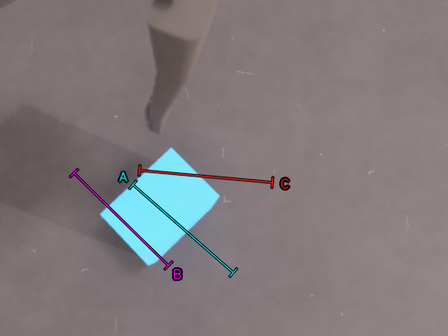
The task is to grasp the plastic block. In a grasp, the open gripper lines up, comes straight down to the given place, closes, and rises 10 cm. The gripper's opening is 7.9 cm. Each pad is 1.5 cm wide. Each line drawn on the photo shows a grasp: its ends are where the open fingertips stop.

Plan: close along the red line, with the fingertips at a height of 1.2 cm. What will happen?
It slips out as the fingers close.
